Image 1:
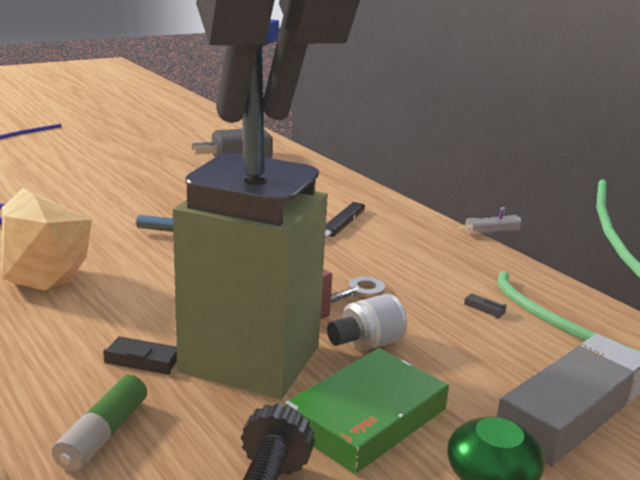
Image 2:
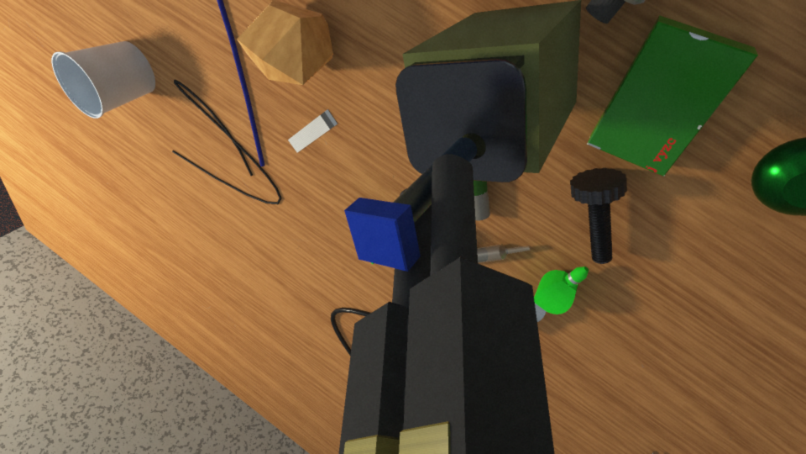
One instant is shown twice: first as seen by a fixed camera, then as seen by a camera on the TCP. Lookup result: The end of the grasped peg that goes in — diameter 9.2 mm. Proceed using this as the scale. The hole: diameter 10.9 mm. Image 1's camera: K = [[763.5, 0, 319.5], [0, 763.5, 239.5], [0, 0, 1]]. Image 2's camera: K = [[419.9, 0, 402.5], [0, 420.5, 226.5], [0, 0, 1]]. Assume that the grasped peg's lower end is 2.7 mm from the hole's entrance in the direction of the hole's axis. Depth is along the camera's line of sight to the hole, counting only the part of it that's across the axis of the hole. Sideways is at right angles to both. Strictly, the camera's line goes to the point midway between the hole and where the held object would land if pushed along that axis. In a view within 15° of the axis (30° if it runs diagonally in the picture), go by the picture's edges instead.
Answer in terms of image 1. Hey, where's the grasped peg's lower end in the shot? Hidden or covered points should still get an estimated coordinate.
[254, 174]
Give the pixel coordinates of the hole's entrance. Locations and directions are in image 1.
[256, 180]
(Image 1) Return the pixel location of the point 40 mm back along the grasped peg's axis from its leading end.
[252, 82]
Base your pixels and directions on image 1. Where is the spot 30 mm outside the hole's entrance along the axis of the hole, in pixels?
[257, 113]
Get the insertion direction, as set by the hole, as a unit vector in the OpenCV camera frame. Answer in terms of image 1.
[-0.05, 0.91, 0.41]
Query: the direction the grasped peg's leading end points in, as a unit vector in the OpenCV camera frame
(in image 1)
[-0.01, 0.92, 0.40]
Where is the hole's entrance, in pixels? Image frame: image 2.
[472, 146]
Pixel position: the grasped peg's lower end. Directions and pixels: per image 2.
[466, 147]
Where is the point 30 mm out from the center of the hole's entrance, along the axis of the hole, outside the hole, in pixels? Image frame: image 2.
[441, 182]
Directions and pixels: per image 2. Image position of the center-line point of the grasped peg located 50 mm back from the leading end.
[401, 215]
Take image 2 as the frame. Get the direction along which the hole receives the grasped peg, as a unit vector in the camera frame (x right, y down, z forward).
[0.47, -0.55, 0.69]
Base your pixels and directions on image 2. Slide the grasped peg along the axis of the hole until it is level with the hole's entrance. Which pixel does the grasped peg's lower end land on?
[469, 144]
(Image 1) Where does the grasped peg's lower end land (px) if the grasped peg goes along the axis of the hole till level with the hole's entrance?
[254, 179]
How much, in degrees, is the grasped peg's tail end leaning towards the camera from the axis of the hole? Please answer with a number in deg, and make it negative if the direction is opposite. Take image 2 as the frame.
-2
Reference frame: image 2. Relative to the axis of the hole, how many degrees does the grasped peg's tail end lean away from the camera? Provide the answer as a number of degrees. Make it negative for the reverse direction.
2
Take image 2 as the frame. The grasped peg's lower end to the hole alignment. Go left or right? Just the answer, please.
Right
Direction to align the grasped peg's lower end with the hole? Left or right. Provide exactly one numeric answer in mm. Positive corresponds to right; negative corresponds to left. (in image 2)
1.4
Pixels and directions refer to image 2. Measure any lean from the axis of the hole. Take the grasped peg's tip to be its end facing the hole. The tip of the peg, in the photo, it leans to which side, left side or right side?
right
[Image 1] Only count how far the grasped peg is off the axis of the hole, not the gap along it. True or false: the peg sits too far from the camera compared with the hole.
True
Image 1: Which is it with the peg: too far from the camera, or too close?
Too far from the camera, 1.1 mm.
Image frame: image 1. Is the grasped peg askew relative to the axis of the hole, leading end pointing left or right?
Right
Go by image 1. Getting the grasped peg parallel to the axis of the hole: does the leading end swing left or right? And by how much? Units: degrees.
Left, 2 degrees
